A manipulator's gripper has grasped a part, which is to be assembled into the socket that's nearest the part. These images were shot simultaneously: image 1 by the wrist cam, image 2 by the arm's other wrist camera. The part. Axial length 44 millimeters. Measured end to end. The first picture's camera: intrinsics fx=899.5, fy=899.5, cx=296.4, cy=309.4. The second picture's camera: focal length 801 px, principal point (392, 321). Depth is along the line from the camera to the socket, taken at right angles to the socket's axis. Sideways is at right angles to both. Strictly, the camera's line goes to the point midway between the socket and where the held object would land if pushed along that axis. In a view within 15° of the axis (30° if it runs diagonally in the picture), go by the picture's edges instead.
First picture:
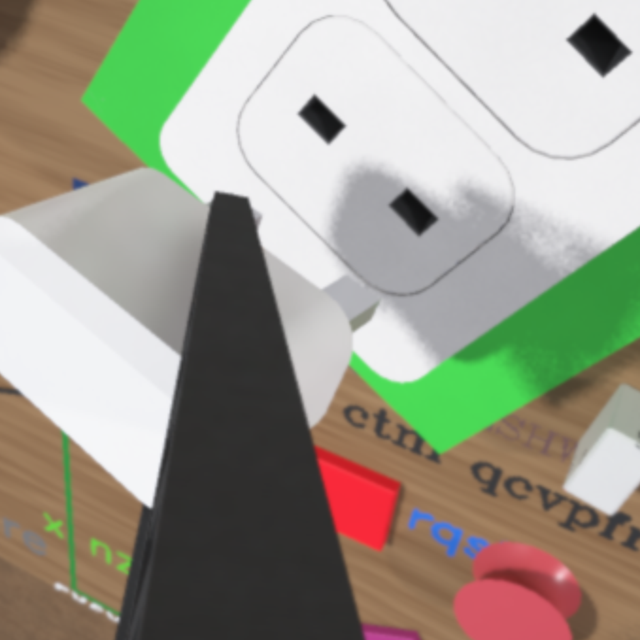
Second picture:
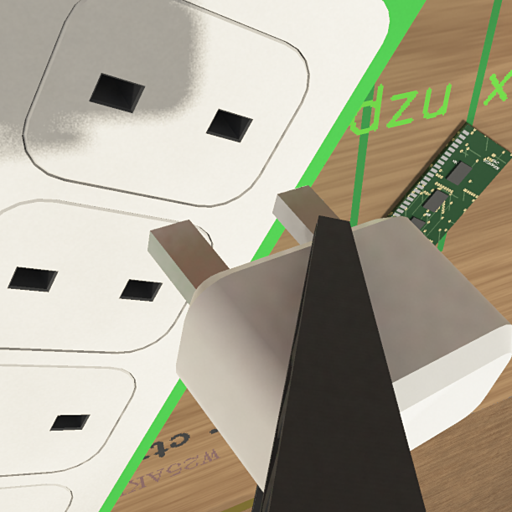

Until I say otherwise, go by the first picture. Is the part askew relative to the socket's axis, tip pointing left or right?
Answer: right
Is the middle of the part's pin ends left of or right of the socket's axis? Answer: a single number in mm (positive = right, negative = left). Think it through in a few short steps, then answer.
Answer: Tip at (301, 253), socket at (367, 166)
Gap along the axis ≈ 28.9 mm
Pushed straight in, it lands at (377, 173)
Its miss has a component of 11.9 px right
Scale that way ≈ 5.91 px/mm
Offset = 11.9 / 5.91 = 2.0 mm
Answer: 2.0
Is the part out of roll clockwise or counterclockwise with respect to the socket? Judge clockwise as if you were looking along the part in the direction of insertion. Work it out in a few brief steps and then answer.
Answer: Across its tip, its midline runs from (230, 202) to (378, 308)
Matched to the socket, that would run from (243, 178) to (360, 330)
So it's rolled about 21° counterclockwise
Answer: counterclockwise
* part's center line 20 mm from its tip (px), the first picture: (212, 301)
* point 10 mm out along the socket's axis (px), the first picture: (343, 191)
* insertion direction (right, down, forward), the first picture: [0.45, -0.52, 0.73]
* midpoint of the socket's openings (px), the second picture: (176, 110)
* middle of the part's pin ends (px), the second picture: (230, 213)
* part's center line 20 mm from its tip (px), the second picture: (307, 303)
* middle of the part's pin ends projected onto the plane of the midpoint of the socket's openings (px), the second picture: (165, 109)
